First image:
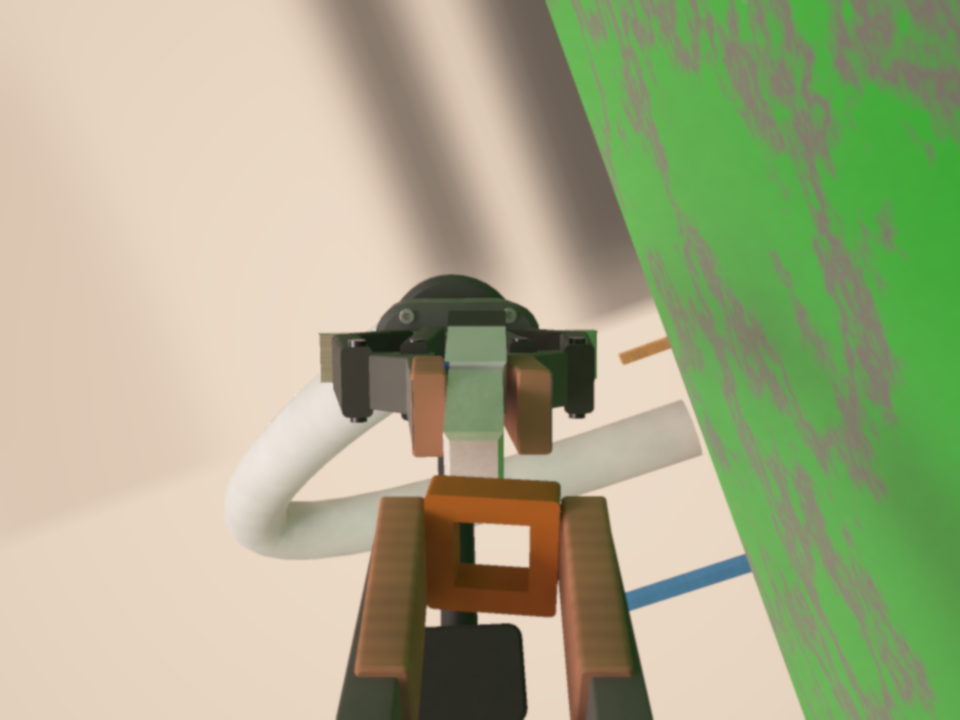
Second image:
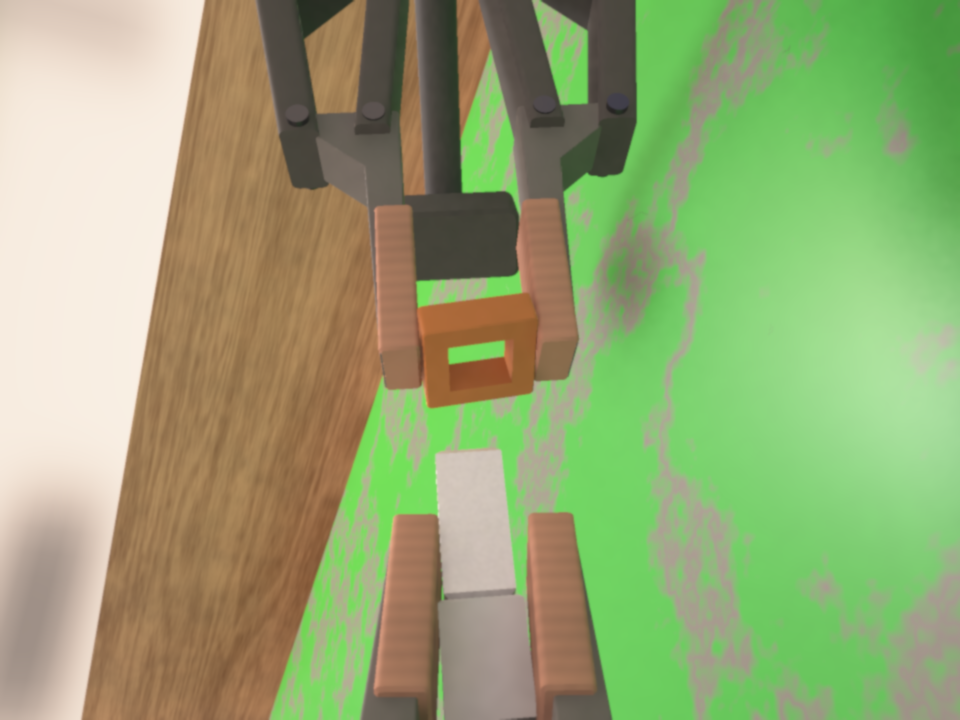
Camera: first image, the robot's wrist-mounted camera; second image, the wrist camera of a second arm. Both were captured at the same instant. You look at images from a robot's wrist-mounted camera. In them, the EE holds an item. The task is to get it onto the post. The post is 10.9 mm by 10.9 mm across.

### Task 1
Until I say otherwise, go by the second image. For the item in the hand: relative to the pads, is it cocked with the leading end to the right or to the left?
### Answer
right

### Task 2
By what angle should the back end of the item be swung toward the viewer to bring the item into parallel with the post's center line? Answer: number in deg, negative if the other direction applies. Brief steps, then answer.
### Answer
Leading end at (481, 366)
10 mm back along its center line: (471, 327)
If it were straight, that would be at (476, 322)
The difference has a component of 4.3 px away from the viewer
At about 3.15 px/mm, that's 4.3 / 3.15 = 1.4 mm
Its back end leans asin(1.4 / 10) = 8° that way, so its leading end points toward the viewer
Answer: 8

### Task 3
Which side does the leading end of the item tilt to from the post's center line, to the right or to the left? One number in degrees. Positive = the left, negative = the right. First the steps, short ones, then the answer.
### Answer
Leading end at (481, 366)
10 mm back along its center line: (471, 327)
If it were straight, that would be at (476, 322)
The difference has a component of 6.1 px to the left
At about 5.29 px/mm, that's 6.1 / 5.29 = 1.2 mm
Its back end leans asin(1.2 / 10) = 7° that way, so its leading end points to the right
Answer: -7

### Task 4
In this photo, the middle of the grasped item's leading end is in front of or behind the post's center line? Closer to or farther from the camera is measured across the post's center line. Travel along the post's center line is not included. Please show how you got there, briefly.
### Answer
The second image: leading end at (481, 366), post at (467, 461)
The first image: leading end at (495, 533), post at (473, 460)
Let g be the gap along the axis, d the offset away from the second image's camera, and s the offset to the right in the second image
s ≈ 3.9 mm
In the second image it looks 16.9 mm out along the axis: 0.89 g - 0.46 d + 0.01 s = 16.9
In the first image it looks 11.7 mm out along the axis: 0.57 g - 0.82 d + 0.02 s = 11.7
Solving: g = 18.1 mm, d = -1.6 mm
Answer: in front

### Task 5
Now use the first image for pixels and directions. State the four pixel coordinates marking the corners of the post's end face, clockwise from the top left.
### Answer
(449, 440), (497, 440), (497, 480), (450, 480)

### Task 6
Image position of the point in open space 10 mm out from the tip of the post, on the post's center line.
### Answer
(472, 494)

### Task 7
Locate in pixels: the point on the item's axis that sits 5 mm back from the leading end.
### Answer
(492, 550)

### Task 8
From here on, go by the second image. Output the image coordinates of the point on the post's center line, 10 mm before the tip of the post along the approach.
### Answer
(463, 411)

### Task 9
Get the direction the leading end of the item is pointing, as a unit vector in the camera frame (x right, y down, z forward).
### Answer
[0.19, 0.72, -0.66]

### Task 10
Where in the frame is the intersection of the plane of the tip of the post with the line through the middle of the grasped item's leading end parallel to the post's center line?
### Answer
(490, 455)

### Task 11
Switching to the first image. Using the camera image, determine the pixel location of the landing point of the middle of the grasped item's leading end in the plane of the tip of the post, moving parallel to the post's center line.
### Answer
(495, 468)
